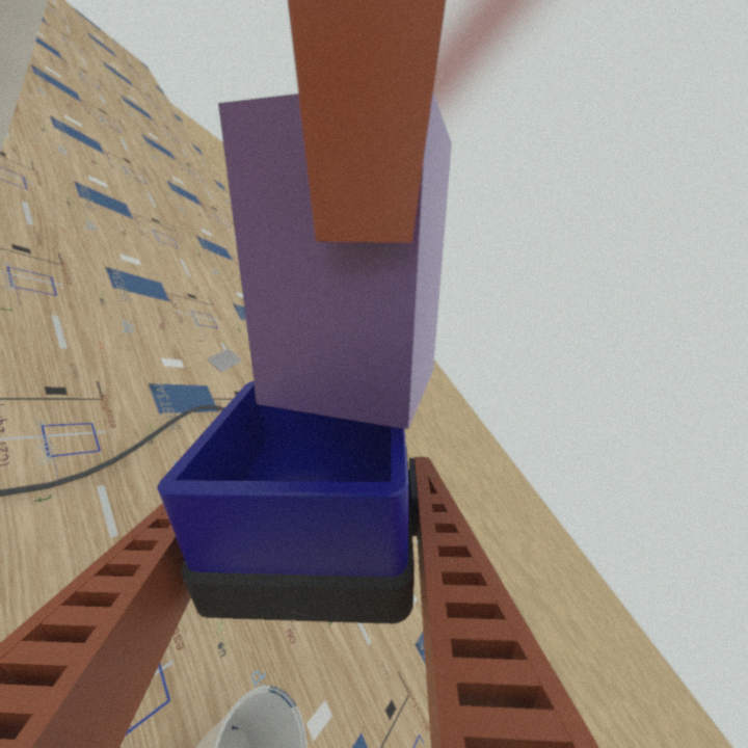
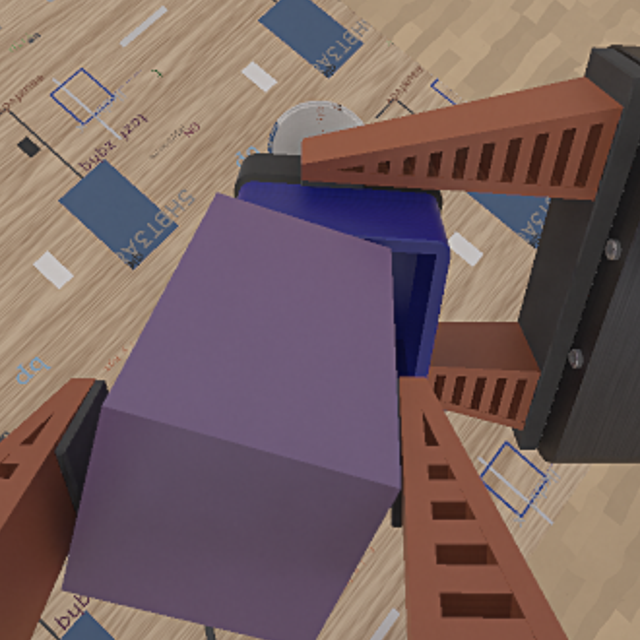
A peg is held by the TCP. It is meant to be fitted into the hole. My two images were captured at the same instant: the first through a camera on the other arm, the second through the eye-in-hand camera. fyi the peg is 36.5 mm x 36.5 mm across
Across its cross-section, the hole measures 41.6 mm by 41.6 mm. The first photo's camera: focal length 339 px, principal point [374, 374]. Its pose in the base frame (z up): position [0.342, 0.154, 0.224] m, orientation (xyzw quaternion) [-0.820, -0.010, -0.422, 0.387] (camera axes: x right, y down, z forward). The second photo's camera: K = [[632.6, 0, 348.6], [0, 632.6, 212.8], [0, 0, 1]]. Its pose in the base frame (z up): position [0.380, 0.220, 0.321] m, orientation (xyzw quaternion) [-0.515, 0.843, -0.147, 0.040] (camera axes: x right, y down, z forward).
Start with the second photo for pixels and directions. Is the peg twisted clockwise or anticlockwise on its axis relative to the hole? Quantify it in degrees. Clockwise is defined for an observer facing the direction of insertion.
Clockwise, 14 degrees
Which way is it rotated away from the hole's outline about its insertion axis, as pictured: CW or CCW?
CW
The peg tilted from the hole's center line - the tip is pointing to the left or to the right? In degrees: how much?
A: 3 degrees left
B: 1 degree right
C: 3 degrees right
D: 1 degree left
C
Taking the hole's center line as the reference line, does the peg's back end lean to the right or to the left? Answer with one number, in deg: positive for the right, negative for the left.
-3
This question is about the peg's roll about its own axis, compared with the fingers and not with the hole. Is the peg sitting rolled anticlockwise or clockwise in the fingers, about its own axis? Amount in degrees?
Clockwise, 21 degrees
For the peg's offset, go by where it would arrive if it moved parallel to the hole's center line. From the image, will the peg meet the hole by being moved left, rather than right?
No
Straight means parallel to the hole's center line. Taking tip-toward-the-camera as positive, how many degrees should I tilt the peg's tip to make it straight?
3 degrees
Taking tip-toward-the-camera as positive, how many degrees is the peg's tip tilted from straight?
-3 degrees
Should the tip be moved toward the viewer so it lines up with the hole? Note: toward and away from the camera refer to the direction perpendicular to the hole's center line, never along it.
No
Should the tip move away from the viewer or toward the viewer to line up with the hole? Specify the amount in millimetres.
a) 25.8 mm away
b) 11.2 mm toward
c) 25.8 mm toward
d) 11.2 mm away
d
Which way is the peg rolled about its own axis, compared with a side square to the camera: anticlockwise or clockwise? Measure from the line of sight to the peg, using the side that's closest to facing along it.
Clockwise
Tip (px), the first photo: [355, 384]
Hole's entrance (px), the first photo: [306, 421]
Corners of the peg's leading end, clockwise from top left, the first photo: [256, 403], [323, 357], [433, 369], [408, 429]
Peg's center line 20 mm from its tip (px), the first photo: [355, 310]
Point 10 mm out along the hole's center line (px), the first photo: [301, 384]
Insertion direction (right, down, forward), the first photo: [0.04, 0.91, 0.42]
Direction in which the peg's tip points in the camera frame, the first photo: [-0.01, 0.93, 0.37]
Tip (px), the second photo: [279, 292]
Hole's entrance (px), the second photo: [332, 325]
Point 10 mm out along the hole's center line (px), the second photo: [331, 355]
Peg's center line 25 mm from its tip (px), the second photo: [260, 371]
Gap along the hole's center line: 3.9 mm
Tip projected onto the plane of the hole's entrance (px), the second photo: [281, 281]
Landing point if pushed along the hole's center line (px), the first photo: [356, 397]
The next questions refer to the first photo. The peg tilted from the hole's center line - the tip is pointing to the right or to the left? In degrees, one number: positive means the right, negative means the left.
-3
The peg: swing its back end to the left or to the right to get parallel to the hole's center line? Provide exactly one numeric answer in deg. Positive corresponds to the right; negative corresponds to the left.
-3
